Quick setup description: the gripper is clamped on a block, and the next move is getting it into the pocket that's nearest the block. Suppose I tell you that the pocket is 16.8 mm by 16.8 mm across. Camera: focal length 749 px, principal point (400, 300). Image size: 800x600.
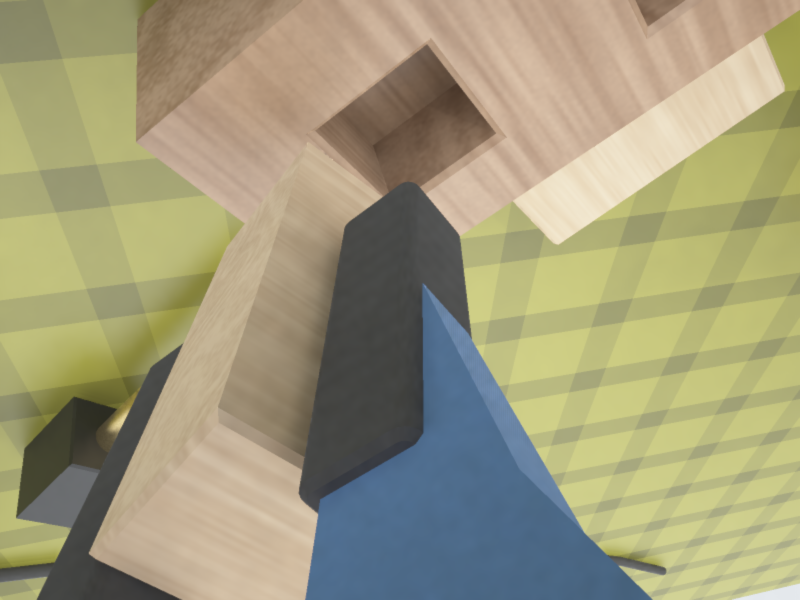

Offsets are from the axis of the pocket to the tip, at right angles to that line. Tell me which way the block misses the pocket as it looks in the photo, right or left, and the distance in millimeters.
Left, 13.2 millimeters
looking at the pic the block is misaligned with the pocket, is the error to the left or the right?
to the left
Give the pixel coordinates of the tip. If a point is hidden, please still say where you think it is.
(325, 235)
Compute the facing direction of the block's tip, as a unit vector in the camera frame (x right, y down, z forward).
[0.01, -0.53, 0.85]
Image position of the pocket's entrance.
(410, 136)
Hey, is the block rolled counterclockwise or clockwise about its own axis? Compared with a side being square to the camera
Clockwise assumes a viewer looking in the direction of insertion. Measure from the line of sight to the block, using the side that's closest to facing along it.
clockwise
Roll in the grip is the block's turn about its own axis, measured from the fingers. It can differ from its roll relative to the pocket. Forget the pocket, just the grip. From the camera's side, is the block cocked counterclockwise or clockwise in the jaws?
counterclockwise
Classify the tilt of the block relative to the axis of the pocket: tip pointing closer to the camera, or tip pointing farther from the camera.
farther
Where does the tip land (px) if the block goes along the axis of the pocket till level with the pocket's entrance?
(309, 169)
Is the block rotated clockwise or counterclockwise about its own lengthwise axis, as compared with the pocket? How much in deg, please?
counterclockwise, 14.4 deg
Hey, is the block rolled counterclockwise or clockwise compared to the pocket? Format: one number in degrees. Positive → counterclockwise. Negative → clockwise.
14.4
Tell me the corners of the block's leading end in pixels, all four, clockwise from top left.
(309, 146), (419, 227), (339, 313), (234, 243)
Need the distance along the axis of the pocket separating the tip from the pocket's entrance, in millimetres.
12.5 mm
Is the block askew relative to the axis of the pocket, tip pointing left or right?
right
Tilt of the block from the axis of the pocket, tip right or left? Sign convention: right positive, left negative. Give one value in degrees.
9.6
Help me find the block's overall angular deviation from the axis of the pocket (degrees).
21.0 deg
